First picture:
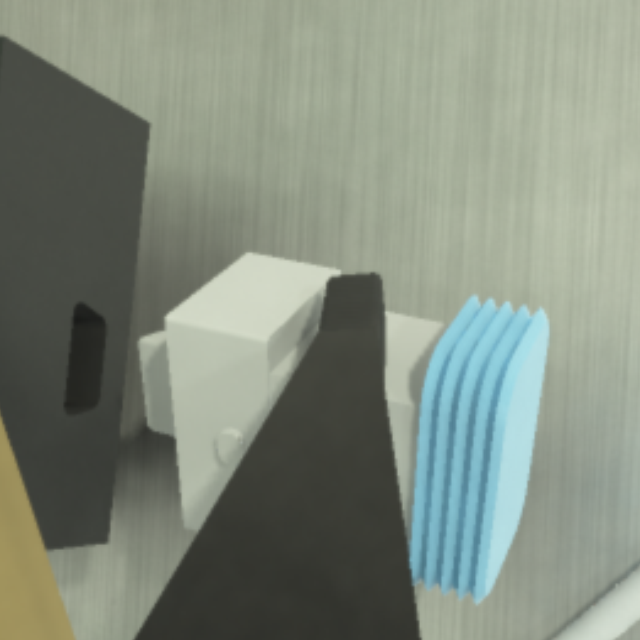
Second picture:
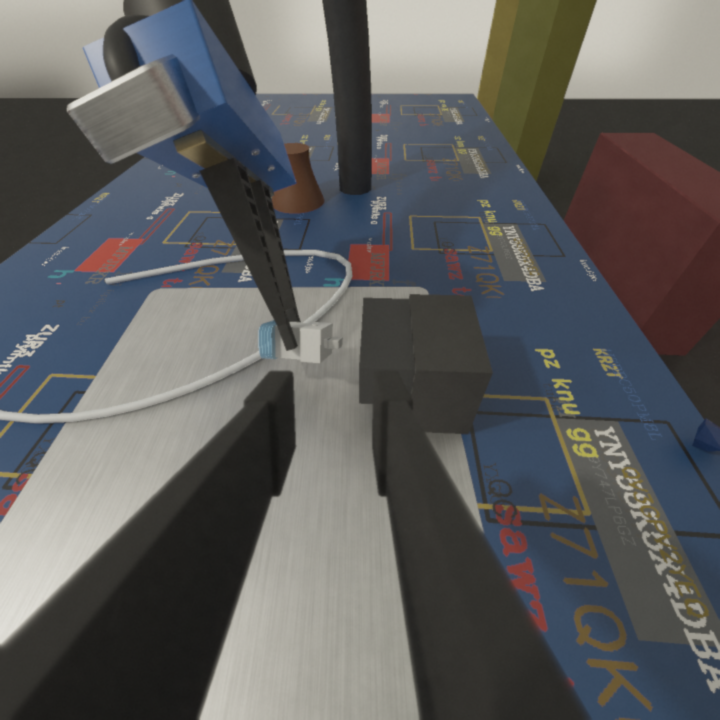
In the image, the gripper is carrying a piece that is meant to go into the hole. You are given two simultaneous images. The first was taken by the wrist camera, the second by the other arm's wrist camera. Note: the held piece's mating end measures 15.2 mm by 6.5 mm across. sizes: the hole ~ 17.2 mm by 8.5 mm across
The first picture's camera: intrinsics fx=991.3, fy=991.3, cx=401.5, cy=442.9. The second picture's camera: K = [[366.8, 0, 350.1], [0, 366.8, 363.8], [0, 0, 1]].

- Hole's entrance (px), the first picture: [86, 360]
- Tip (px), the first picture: [154, 375]
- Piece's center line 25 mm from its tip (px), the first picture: [315, 413]
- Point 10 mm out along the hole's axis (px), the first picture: [143, 365]
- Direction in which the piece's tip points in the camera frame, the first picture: [-0.94, -0.22, 0.25]
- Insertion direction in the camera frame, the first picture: [-0.94, -0.10, 0.32]
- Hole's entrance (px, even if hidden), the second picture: [361, 349]
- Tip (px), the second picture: [340, 343]
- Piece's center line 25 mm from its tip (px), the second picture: [306, 340]
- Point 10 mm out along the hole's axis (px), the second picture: [347, 349]
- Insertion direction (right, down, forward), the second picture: [1.00, 0.03, -0.05]
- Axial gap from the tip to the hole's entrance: 14.7 mm
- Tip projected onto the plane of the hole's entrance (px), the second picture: [361, 343]
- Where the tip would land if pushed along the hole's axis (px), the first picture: [69, 368]
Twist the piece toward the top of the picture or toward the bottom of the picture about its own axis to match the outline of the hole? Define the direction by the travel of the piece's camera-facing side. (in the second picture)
Down
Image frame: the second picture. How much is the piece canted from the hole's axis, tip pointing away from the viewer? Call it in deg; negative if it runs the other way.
-8
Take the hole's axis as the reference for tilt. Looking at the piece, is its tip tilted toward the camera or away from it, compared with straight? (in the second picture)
toward
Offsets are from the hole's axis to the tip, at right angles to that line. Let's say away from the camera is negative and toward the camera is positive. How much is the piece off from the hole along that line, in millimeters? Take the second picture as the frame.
+1.7 mm
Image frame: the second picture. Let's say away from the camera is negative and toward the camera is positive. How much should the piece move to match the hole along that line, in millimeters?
-1.7 mm
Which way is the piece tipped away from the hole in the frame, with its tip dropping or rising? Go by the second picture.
dropping
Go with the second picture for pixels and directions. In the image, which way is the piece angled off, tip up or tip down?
Tip down
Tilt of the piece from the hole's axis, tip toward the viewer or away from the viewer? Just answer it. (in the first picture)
Toward
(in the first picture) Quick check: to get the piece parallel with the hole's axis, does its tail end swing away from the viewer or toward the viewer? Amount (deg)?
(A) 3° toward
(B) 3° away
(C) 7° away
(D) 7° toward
A
